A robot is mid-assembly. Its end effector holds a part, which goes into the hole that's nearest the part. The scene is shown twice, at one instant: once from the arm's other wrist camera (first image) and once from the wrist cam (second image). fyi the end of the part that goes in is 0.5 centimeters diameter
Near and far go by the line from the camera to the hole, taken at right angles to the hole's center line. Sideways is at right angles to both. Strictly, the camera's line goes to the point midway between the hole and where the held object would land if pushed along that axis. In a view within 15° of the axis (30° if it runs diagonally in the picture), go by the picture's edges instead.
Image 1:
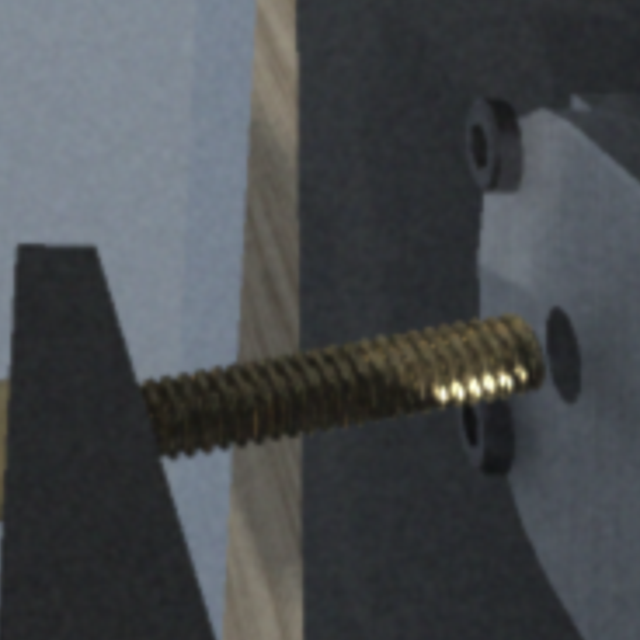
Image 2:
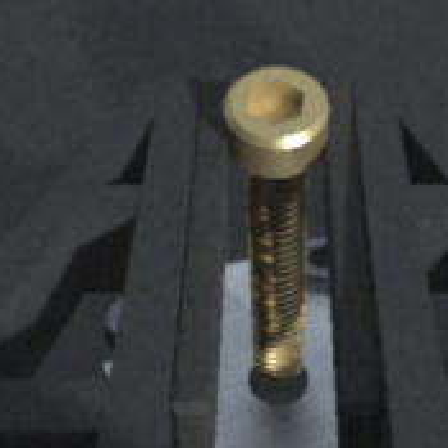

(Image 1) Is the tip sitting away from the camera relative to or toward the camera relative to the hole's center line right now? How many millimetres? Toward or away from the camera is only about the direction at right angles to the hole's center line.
away, 0.1 mm
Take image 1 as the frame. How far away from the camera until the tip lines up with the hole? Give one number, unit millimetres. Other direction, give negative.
-0.1
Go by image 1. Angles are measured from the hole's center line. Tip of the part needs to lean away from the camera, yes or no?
No
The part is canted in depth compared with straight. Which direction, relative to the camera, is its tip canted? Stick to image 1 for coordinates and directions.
Away from the camera
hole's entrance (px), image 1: [563, 354]
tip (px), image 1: [526, 351]
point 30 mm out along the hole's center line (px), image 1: [115, 340]
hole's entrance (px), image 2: [278, 379]
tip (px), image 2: [278, 360]
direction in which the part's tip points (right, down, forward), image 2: [0.01, 0.74, 0.67]
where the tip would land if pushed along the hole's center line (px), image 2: [278, 377]
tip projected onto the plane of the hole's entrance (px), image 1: [562, 352]
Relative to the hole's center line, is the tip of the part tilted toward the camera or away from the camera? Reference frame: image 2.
away
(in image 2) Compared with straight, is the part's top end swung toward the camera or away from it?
The top end is swung toward the camera.
